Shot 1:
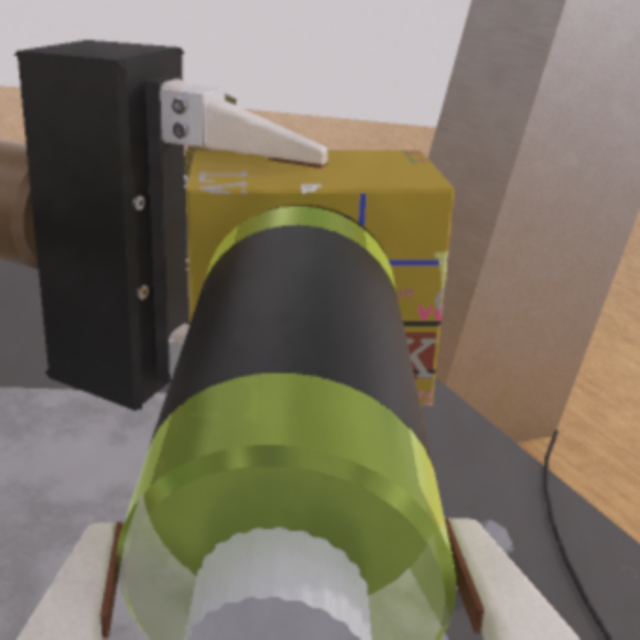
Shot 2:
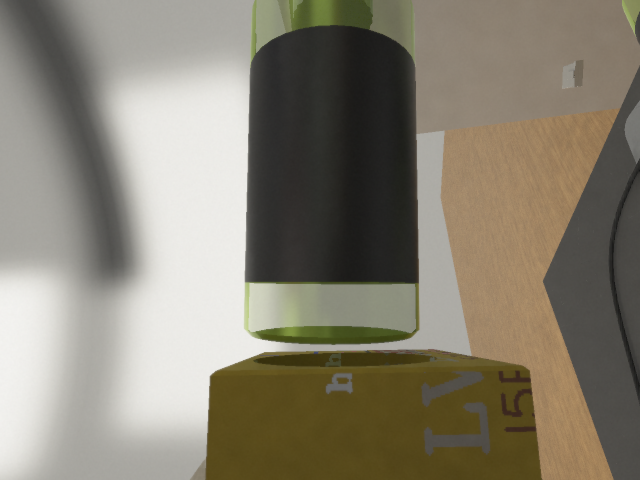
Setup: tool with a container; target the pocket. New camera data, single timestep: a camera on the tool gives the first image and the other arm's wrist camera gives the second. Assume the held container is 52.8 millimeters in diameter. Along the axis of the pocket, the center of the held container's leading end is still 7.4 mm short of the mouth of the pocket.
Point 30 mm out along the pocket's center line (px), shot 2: (342, 260)
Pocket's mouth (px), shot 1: (299, 292)
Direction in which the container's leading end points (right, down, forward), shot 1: [0.12, -0.36, 0.93]
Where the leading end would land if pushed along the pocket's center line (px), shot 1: (297, 280)
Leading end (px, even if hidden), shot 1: (299, 291)
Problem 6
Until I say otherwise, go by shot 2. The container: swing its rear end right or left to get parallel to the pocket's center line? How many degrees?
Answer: Left, 1.3°
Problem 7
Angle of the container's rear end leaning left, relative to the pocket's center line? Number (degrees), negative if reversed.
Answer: -1.3
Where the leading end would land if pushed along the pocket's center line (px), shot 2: (331, 358)
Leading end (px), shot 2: (331, 333)
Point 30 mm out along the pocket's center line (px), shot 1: (307, 344)
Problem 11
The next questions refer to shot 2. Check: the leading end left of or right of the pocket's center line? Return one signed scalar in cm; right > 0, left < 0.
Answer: -0.38
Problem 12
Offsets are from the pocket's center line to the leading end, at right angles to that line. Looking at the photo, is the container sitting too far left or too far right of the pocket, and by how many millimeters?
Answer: Too far left, 3.8 mm
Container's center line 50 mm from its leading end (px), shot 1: (292, 395)
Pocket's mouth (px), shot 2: (344, 358)
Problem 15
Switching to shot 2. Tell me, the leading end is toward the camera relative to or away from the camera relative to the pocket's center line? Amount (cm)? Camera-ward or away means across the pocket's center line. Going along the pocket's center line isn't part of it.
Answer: Toward, 0.08 cm
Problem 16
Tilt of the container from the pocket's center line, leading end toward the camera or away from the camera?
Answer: Away
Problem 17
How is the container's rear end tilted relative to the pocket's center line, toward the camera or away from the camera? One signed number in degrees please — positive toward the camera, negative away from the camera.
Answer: 5.8
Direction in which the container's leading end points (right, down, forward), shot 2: [0.00, 1.00, -0.09]
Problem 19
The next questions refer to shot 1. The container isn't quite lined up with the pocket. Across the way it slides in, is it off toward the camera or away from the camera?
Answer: toward
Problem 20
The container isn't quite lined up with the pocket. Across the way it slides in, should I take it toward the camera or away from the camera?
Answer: away
